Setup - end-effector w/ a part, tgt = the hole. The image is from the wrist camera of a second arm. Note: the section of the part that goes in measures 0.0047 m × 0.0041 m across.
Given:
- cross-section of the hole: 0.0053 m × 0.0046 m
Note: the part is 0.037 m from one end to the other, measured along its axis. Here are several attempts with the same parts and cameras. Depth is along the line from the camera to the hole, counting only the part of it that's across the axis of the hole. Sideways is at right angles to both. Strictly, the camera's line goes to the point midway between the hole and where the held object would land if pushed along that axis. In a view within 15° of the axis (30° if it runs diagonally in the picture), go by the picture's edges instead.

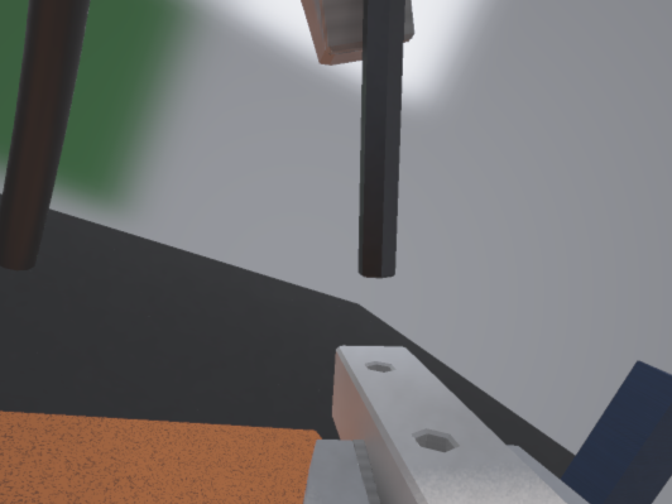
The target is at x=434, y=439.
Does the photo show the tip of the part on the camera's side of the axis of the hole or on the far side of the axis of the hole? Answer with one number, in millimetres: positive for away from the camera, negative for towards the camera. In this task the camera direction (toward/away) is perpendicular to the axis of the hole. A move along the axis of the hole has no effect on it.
-3.0
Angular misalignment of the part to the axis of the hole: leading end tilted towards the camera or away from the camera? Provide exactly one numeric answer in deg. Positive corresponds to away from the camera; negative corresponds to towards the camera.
2
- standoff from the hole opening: 21.9 mm

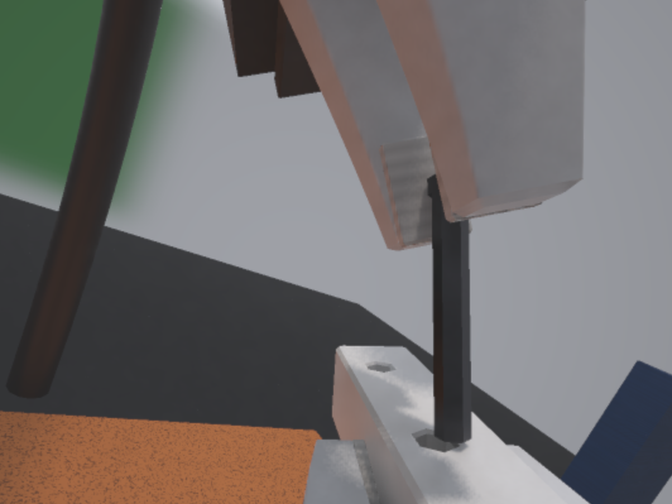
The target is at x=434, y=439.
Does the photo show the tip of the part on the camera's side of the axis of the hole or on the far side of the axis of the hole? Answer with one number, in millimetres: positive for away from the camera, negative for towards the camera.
-0.1
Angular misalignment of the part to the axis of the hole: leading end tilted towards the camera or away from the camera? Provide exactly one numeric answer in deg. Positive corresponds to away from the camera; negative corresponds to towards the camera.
-13
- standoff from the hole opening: 0.6 mm

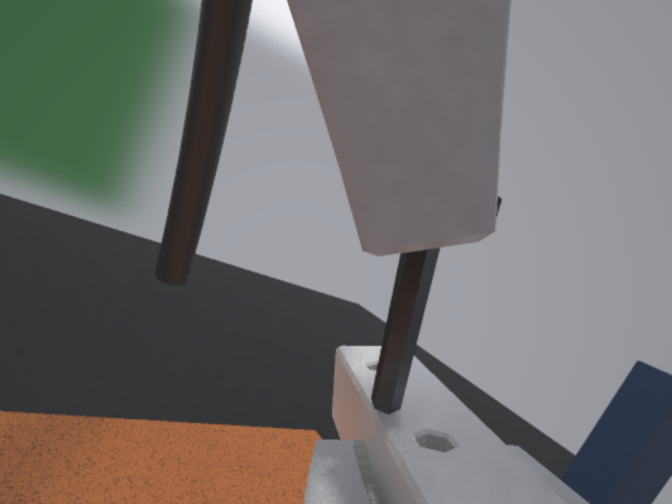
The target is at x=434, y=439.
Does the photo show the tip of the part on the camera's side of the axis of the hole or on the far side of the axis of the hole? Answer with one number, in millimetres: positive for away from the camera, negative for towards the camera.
7.0
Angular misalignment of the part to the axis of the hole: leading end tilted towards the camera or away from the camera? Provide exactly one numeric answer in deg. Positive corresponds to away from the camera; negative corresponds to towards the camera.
15
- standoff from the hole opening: 0.7 mm

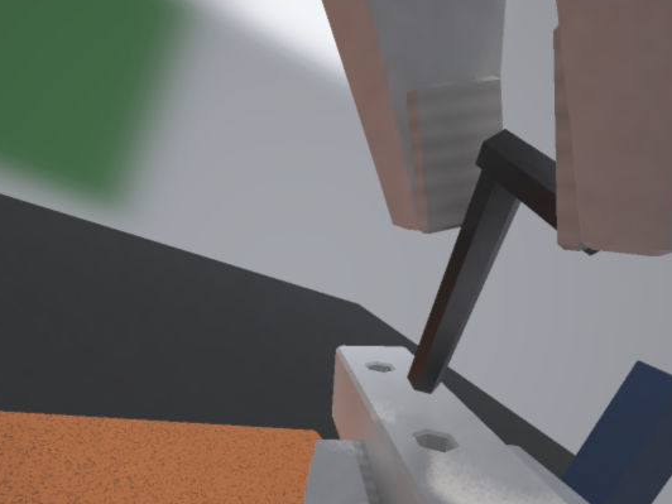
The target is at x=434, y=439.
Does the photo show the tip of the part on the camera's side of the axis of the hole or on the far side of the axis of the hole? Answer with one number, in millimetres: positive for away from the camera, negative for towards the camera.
6.4
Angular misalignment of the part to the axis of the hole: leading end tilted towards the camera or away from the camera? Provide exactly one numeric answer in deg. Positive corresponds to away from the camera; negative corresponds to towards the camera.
29
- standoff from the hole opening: 5.4 mm

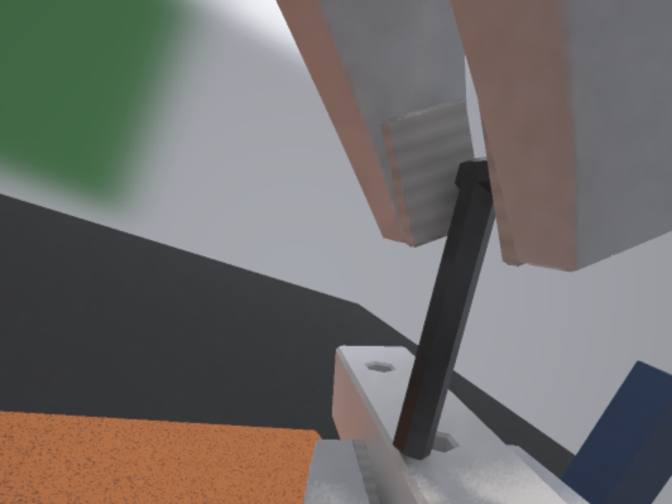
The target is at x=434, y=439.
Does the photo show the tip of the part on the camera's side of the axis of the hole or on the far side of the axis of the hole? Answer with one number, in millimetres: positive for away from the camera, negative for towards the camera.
-5.3
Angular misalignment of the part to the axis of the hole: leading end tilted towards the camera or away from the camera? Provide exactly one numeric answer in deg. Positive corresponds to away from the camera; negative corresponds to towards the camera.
-7
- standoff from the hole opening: 0.5 mm

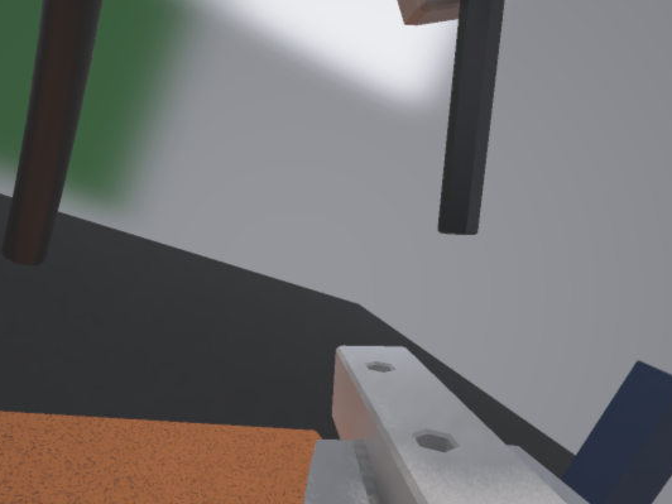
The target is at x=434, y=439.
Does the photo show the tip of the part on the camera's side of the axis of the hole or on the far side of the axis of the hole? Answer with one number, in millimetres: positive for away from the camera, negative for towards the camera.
0.0
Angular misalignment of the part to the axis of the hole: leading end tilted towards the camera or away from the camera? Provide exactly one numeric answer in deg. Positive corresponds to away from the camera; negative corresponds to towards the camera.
0
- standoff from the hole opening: 27.4 mm

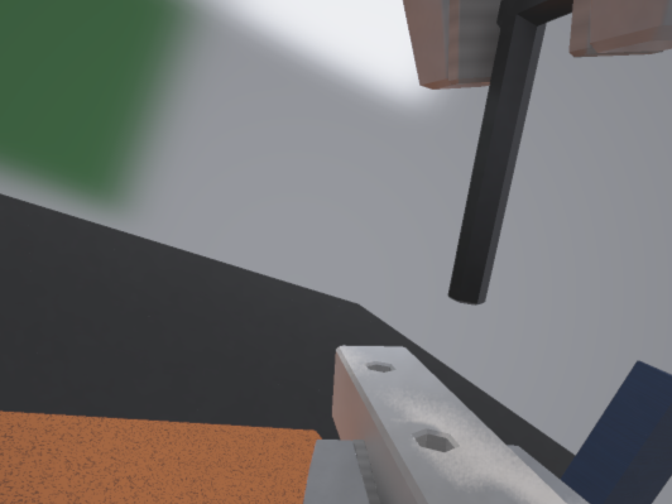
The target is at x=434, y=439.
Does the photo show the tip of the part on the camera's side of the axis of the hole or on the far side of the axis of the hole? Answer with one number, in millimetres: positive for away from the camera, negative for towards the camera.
3.2
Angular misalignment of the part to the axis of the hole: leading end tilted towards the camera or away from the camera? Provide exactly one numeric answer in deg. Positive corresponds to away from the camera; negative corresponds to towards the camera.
2
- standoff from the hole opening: 18.7 mm
